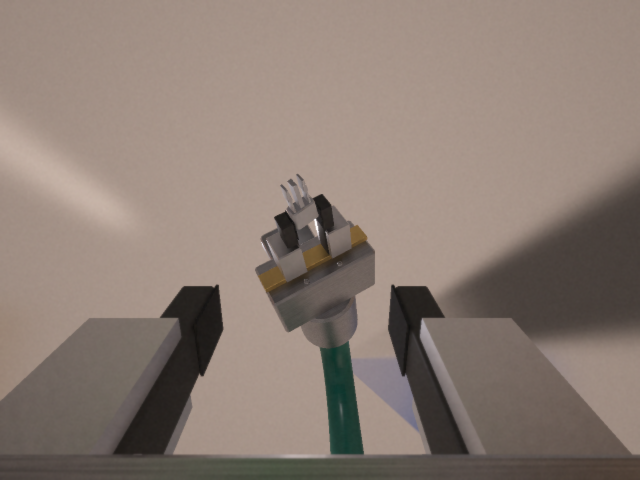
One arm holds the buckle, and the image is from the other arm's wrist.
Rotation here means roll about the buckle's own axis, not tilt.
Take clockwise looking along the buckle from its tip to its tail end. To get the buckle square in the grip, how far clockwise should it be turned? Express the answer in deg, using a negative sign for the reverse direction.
6
